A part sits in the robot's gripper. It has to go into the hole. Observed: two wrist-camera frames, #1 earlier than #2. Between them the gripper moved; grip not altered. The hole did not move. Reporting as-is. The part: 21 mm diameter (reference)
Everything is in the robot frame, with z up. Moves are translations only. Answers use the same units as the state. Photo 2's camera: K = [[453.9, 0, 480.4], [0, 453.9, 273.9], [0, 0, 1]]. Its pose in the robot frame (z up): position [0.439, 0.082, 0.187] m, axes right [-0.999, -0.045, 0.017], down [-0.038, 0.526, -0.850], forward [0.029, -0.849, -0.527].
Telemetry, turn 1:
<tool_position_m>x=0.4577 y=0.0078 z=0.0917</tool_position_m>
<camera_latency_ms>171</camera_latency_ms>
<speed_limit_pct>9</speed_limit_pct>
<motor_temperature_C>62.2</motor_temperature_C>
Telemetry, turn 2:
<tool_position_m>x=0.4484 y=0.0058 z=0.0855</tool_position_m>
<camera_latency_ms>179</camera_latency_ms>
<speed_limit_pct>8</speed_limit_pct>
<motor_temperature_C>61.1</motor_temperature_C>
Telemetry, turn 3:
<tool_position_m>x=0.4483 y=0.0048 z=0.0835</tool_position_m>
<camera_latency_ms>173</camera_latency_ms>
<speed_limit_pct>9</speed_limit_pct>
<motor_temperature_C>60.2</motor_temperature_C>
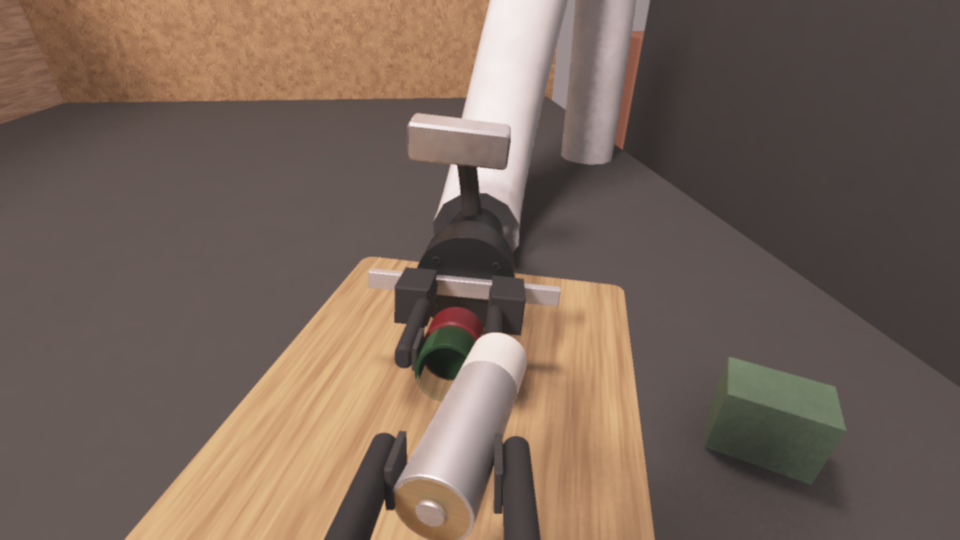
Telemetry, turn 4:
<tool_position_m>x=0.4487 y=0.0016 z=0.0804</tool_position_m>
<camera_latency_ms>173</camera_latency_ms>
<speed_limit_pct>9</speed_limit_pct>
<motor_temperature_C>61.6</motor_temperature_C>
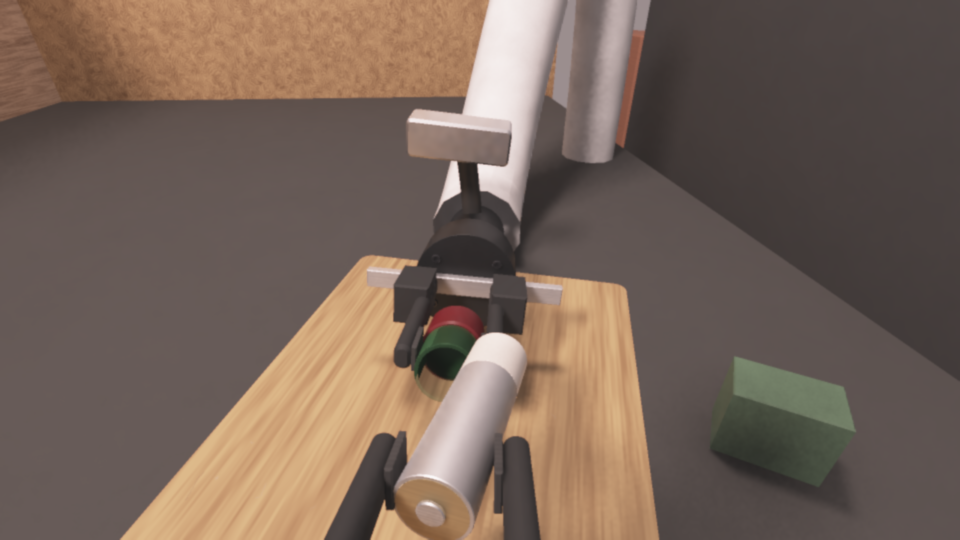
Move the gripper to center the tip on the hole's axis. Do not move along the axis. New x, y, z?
x=0.4693 y=0.0048 z=0.0719
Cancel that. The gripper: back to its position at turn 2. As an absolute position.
x=0.4484 y=0.0058 z=0.0855
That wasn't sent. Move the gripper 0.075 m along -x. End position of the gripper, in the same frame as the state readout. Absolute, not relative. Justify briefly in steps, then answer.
Now at x=0.4487 y=0.0016 z=0.0804
Move by x=-0.0750 y=0.0000 z=0.0000
x: 0.4487 - 0.0750 = 0.3737
y: 0.0016 + 0.0000 = 0.0016
z: 0.0804 + 0.0000 = 0.0804
Answer: x=0.3737 y=0.0016 z=0.0804
